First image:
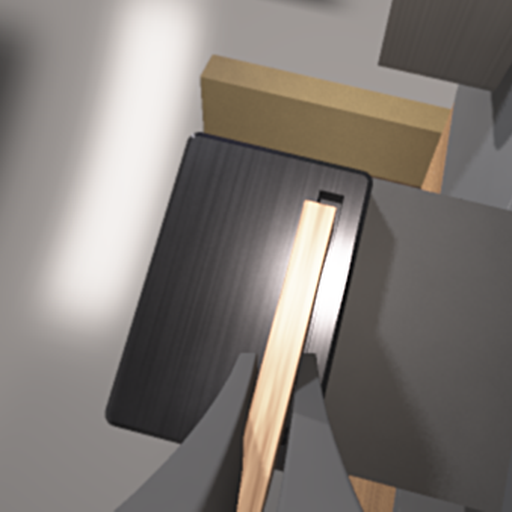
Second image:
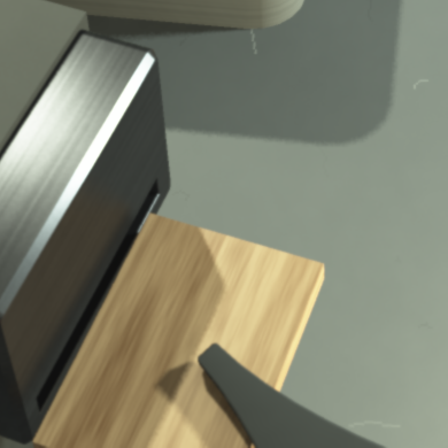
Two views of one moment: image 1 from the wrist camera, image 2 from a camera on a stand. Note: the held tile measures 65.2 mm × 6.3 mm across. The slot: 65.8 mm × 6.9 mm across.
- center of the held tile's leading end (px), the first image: [291, 352]
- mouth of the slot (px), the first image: [303, 312]
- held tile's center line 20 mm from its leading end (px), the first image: [285, 361]
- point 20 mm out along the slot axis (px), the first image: [299, 316]
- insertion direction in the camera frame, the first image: [0.00, 0.22, 0.98]
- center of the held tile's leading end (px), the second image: [95, 327]
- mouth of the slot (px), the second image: [101, 289]
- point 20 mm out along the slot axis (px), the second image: [178, 314]
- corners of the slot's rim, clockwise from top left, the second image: [157, 177], [159, 194], [40, 413], [36, 398]
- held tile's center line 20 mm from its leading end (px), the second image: [174, 352]
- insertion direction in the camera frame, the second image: [-0.93, -0.25, 0.26]
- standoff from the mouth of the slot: 3.3 mm
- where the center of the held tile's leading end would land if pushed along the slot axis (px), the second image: [82, 322]
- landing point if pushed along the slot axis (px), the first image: [291, 350]

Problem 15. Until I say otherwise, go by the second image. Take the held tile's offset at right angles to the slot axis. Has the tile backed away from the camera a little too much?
No

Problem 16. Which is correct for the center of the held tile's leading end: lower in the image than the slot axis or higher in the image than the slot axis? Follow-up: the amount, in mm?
8.8 mm lower

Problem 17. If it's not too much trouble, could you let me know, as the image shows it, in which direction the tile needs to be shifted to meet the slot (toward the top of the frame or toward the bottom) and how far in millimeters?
Toward the top of the frame, 8.8 mm

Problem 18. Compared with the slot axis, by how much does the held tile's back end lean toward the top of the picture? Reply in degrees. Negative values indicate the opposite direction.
+1.1

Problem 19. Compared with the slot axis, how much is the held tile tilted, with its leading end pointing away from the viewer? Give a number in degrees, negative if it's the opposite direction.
-0.8

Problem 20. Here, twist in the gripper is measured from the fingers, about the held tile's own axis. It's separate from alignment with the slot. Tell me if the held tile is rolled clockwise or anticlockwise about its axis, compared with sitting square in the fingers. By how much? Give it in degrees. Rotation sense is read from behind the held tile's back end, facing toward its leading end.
14.0° clockwise

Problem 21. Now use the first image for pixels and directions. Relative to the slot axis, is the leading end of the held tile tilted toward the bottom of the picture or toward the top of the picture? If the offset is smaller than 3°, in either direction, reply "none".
none

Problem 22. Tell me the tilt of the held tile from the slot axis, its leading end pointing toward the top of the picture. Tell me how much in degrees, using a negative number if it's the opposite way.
-1.3

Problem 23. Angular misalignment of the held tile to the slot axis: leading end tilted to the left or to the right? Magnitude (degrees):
0.5° left
